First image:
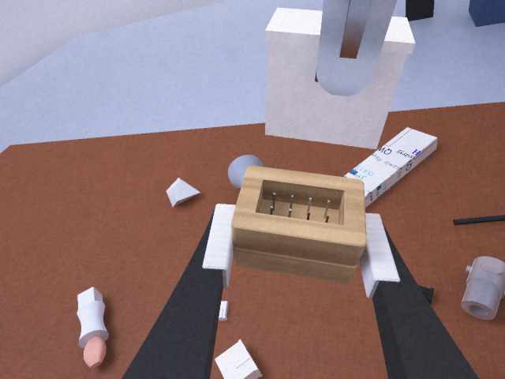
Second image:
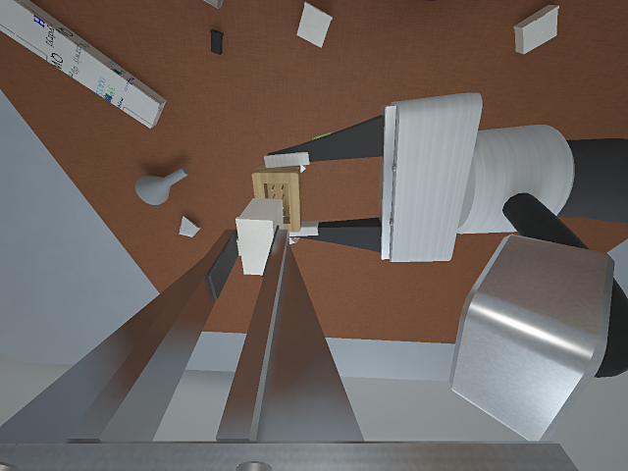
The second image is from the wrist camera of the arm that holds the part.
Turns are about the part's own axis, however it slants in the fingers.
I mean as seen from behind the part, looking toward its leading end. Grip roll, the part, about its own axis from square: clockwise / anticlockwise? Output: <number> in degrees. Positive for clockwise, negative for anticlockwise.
+2
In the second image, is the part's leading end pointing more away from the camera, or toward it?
Away
